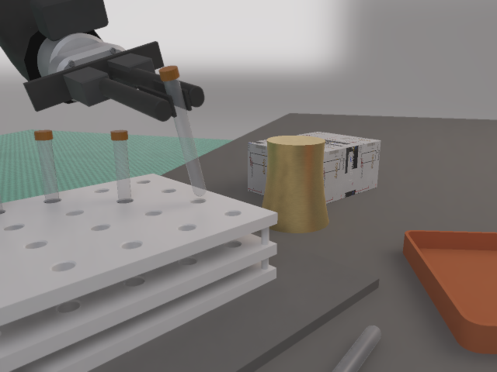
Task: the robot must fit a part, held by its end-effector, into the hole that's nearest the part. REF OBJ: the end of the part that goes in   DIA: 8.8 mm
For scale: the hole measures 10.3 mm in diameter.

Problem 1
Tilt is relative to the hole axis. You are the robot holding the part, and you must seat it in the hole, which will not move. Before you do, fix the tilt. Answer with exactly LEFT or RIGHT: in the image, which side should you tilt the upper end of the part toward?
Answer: RIGHT
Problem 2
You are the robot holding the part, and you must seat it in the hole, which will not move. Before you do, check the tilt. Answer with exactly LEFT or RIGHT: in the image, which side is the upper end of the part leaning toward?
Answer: LEFT
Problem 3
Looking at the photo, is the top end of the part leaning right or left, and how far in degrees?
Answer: Left, 11°
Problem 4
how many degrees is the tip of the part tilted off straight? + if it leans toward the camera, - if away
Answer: -15°
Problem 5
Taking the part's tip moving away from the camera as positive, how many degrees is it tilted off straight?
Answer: 15°
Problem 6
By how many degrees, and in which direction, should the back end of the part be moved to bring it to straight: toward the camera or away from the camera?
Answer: 15°, away from the camera
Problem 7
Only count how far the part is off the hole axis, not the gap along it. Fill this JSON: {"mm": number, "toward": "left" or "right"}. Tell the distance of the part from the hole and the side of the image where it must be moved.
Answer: {"mm": 2, "toward": "left"}
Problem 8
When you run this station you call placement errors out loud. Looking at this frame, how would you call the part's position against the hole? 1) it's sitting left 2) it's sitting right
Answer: 2
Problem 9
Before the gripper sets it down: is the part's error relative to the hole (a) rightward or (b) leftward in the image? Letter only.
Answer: a
